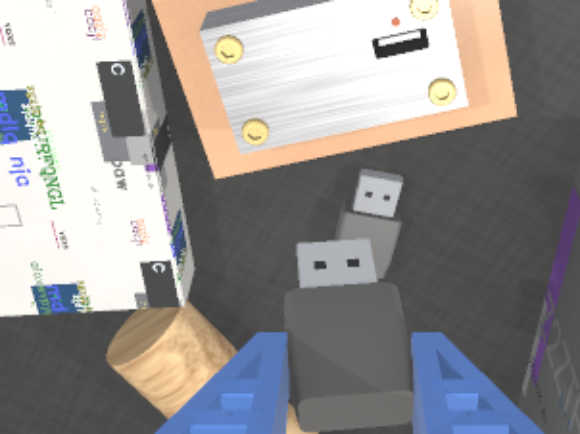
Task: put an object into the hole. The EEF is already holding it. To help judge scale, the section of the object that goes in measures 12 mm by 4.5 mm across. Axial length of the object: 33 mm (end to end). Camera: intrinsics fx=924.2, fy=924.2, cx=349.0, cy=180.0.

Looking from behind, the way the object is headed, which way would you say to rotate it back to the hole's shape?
Counterclockwise.
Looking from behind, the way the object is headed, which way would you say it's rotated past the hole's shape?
Clockwise.
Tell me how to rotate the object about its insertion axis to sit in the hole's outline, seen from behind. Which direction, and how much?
Counterclockwise, 13 degrees
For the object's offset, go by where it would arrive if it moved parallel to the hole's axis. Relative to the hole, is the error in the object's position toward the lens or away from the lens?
Away from the lens
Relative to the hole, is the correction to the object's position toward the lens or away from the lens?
Toward the lens
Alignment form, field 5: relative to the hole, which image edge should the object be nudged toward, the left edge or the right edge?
Right edge
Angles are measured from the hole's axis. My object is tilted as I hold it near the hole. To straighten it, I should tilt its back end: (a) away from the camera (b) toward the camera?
b
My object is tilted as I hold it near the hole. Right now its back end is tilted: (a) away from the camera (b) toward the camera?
a
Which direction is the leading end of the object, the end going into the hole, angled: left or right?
left
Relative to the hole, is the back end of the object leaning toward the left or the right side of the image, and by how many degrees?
Toward the right side, 6 degrees
